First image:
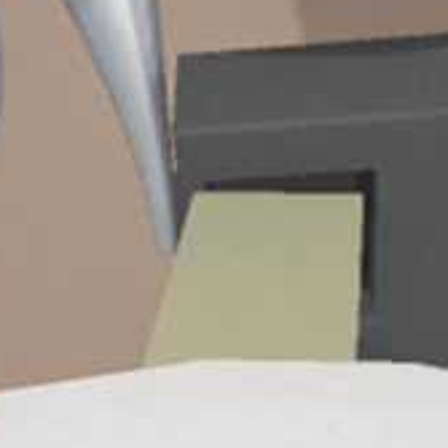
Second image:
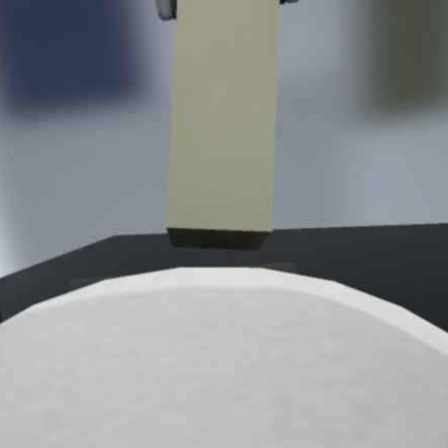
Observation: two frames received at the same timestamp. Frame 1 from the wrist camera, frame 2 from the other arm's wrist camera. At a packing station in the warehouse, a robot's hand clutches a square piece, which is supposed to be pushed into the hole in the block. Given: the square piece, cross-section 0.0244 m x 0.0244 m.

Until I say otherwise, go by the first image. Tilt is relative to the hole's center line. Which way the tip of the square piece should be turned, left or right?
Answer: It should be turned to the left.

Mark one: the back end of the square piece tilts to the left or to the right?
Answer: left

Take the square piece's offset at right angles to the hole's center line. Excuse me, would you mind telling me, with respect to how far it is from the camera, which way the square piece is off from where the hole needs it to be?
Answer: Too near the camera

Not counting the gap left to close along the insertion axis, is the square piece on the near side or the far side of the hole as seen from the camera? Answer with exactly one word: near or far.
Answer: near

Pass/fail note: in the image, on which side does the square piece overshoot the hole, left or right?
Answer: Left

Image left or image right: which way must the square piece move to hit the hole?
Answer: Image right

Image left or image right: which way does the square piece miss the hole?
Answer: Image left
